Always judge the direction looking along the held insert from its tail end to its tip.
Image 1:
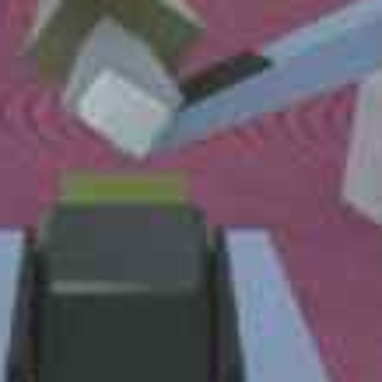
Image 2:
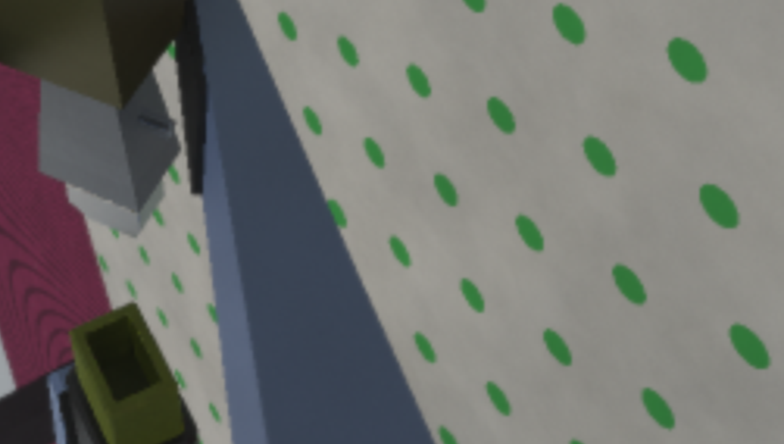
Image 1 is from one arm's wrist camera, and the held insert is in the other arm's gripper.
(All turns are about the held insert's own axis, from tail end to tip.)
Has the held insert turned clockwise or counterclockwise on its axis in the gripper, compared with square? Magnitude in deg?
clockwise, 32 degrees

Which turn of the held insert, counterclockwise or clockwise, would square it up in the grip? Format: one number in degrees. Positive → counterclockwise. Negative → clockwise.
32
